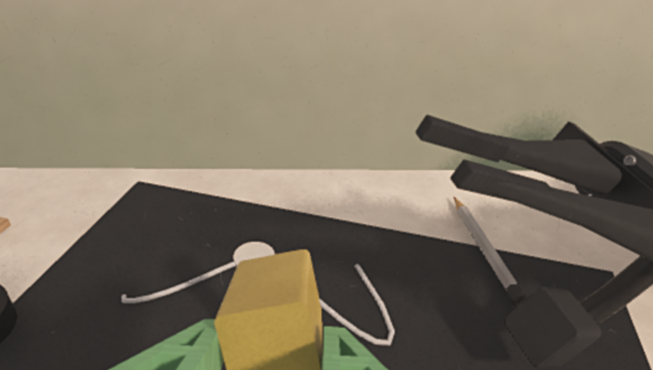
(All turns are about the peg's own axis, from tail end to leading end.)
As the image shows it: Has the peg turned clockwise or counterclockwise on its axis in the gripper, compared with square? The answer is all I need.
Counterclockwise
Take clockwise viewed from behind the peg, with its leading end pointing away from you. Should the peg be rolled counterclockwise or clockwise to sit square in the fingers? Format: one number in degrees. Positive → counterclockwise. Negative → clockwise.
-14
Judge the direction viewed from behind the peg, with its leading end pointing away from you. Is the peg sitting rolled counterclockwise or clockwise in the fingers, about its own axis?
Counterclockwise
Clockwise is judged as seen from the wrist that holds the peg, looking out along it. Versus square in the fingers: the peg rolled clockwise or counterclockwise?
Counterclockwise
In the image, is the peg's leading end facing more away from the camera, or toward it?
Away
